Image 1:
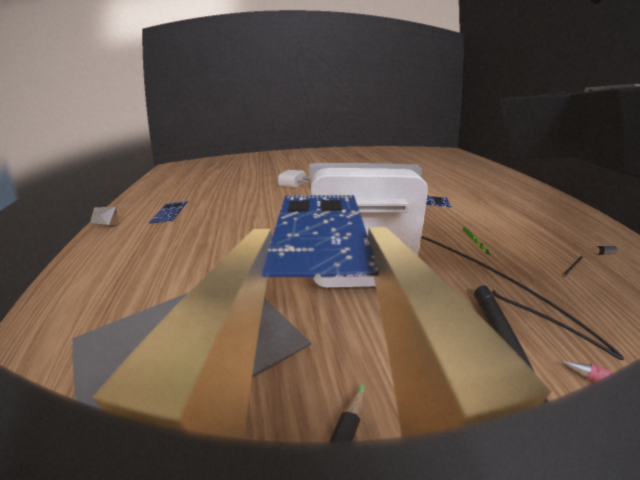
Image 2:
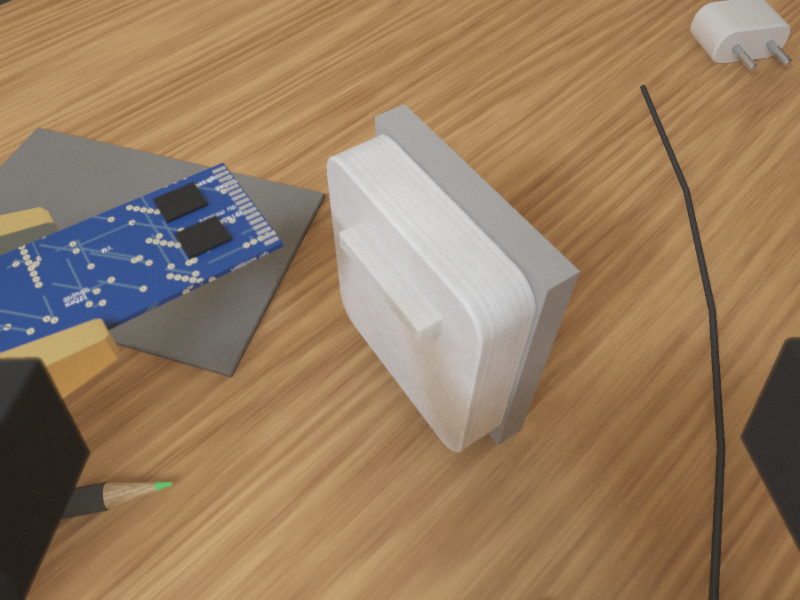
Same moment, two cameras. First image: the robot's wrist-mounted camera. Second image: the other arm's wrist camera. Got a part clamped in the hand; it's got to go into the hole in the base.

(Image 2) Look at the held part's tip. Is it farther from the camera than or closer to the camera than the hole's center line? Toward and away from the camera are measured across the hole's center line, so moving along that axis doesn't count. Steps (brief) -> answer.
Image 2: tip at (252, 202), hole at (376, 286)
Image 1: tip at (319, 196), hole at (376, 207)
Let g be the gap along the axis, d the offset away from image 2's camera, and s the offset downward in image 2
s ≈ -33.3 mm
In image 2 it looks 18.3 mm out along the axis: 0.95 g + 0.31 d + 0.03 s = 18.3
In image 1 it looks -22.4 mm across the axis (right is positive): -0.91 d + 0.41 s = -22.4
Solving: g = 17.2 mm, d = 9.6 mm
So: farther
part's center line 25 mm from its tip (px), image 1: (319, 216)
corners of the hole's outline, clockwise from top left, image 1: (345, 205), (405, 206), (405, 209), (345, 209)
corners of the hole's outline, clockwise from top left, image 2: (342, 240), (415, 330), (414, 335), (342, 246)
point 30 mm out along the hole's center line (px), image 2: (274, 340)
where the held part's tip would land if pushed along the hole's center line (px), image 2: (310, 176)
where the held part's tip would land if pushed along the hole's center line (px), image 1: (319, 186)
